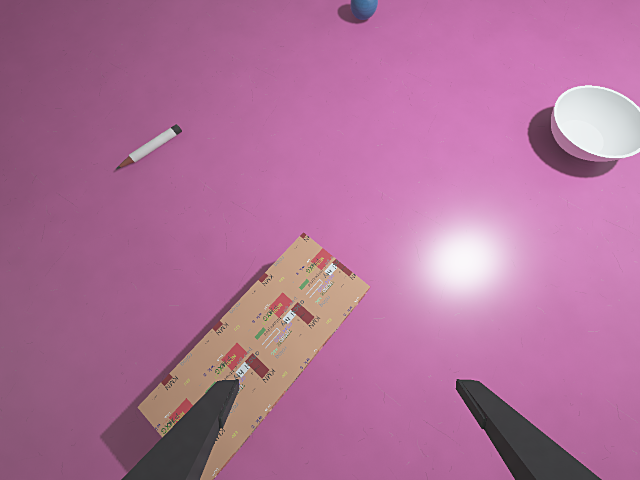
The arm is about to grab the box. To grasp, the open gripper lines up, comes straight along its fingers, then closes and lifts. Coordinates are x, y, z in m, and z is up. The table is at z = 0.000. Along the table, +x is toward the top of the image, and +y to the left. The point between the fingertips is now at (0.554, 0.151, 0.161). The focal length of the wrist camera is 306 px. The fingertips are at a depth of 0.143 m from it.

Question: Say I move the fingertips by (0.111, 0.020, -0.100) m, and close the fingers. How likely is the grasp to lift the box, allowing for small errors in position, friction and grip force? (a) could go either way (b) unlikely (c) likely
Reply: b

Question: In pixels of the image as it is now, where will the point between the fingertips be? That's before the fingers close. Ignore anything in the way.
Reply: (313, 237)
